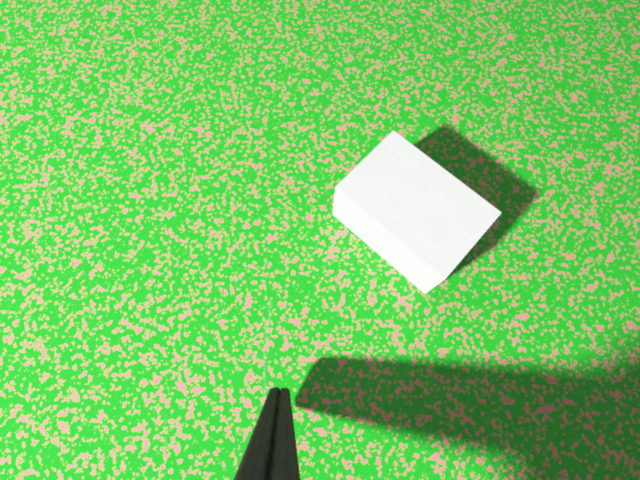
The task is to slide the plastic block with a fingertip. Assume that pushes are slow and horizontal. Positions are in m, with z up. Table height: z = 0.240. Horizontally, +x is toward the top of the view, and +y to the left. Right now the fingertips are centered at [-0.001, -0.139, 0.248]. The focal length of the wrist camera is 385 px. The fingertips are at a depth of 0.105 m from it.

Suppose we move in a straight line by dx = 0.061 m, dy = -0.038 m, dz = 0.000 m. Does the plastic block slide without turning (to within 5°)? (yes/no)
no

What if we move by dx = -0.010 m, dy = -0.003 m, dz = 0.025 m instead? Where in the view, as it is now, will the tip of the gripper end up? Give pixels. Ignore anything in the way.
[283, 461]
